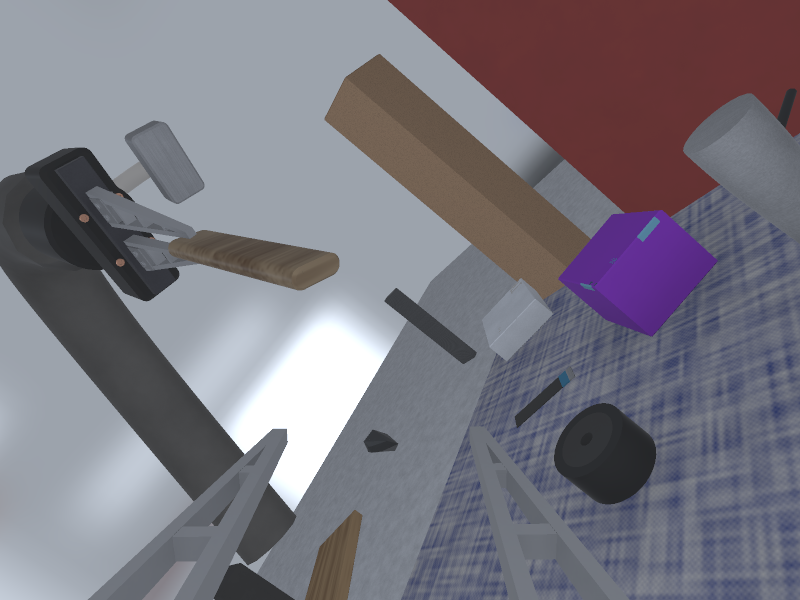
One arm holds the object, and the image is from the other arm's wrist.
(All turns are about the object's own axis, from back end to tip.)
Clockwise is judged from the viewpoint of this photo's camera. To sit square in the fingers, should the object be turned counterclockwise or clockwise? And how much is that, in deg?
16 deg counterclockwise

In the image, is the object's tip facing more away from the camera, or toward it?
toward

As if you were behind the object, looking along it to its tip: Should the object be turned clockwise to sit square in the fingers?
yes

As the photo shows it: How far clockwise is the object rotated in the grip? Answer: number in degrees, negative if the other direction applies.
16
